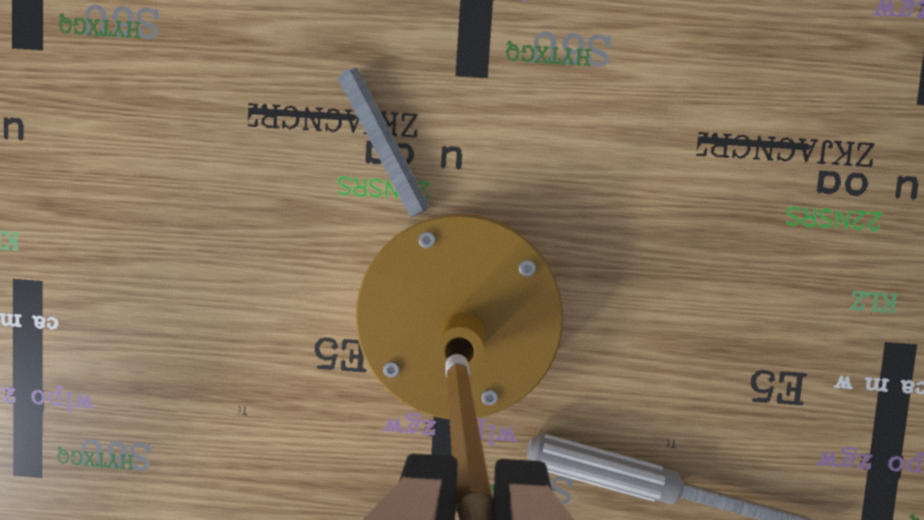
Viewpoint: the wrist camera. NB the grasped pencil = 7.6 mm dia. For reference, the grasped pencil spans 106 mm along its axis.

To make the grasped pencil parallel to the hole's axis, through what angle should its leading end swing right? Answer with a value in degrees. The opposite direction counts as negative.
5

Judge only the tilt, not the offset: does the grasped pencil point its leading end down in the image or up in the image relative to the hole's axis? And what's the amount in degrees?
0 degrees

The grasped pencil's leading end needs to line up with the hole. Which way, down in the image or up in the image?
Up

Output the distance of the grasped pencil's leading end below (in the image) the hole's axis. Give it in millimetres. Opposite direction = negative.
2
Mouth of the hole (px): [459, 351]
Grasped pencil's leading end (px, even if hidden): [456, 364]
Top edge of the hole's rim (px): [459, 337]
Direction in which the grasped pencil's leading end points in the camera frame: [-0.06, -0.10, 0.99]
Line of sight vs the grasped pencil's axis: 16 degrees
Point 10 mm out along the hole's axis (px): [458, 358]
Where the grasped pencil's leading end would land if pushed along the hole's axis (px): [458, 356]
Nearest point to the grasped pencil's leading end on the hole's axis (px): [458, 359]
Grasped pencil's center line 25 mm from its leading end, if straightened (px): [452, 387]
